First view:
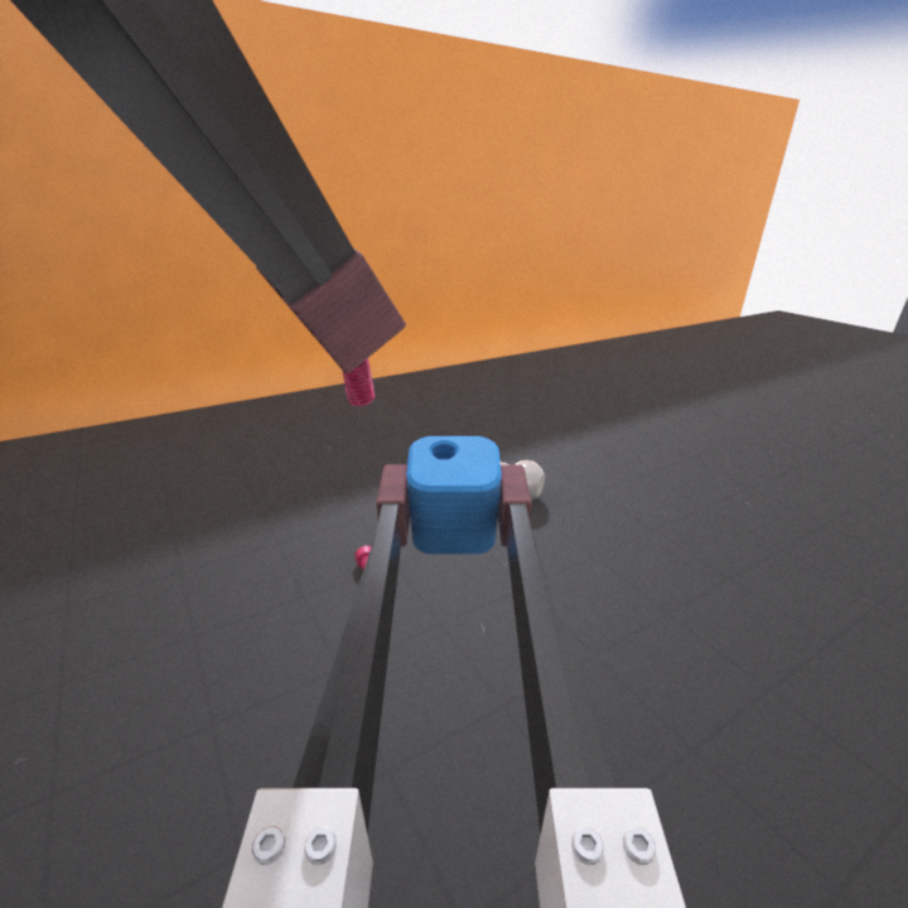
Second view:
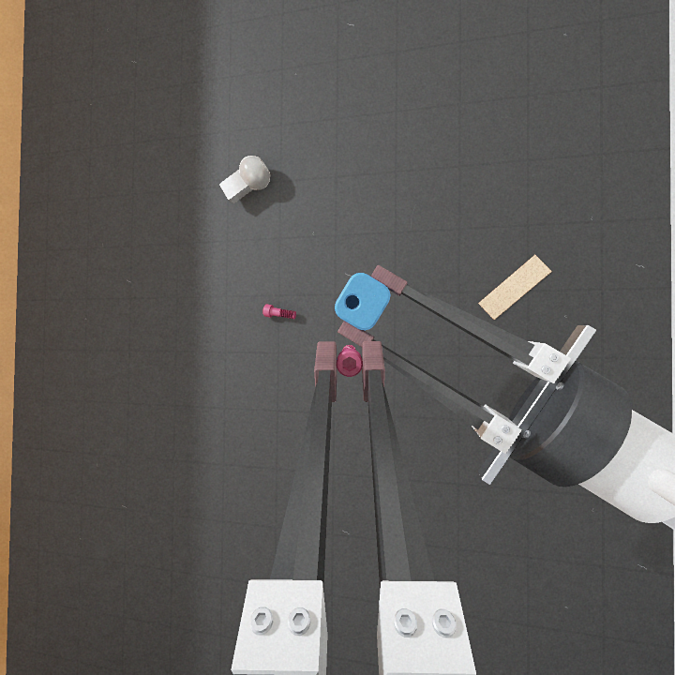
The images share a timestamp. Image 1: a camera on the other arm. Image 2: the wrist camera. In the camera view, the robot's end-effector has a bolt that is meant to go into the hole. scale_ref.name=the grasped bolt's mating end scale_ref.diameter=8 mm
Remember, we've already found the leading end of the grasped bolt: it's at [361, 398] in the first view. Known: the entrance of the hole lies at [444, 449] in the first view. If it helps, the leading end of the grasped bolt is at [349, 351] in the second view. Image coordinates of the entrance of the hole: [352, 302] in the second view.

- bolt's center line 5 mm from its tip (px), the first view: [358, 384]
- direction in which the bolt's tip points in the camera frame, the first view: [0.03, 0.75, 0.66]
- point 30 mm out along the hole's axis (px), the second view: [353, 303]
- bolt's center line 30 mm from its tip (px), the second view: [349, 363]
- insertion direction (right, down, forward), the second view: [0.03, -0.11, 0.99]
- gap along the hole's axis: 29.4 mm
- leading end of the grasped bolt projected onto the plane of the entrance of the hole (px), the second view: [349, 344]
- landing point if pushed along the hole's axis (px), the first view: [371, 472]
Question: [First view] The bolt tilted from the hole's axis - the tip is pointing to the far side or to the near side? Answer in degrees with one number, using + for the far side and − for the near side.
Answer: 1
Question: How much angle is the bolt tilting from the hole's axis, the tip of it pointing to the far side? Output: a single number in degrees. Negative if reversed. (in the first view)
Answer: 1
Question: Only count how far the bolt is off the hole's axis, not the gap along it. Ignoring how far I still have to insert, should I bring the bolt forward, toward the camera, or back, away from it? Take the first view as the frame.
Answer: I should bring it back.
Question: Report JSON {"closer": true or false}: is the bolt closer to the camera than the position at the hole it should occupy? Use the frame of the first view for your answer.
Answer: {"closer": true}
